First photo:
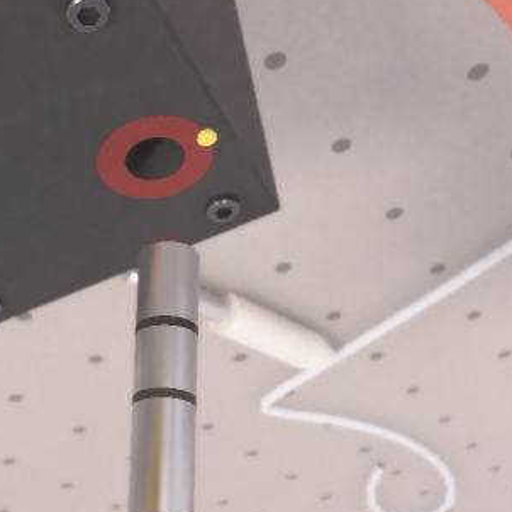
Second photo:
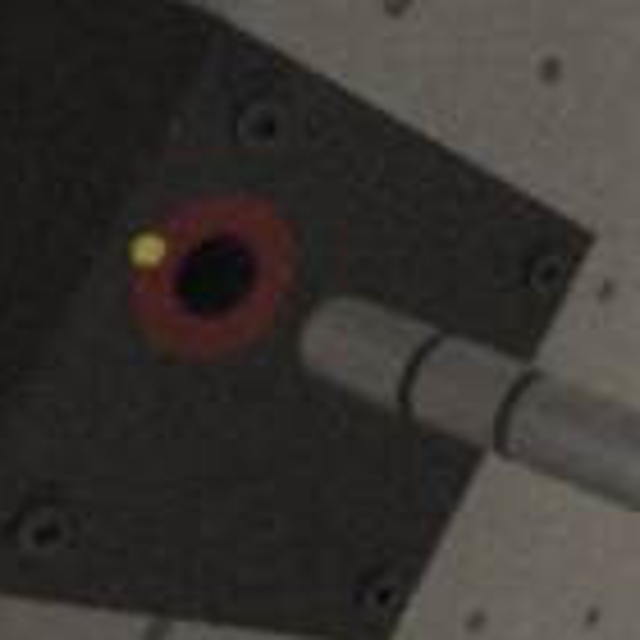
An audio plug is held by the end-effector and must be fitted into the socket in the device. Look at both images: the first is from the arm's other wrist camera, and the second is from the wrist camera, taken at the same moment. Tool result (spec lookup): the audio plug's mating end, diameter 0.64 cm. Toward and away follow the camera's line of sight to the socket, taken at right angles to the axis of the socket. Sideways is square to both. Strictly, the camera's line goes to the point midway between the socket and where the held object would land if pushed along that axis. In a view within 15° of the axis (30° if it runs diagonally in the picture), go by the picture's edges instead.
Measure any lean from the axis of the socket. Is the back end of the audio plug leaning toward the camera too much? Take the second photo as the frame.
No
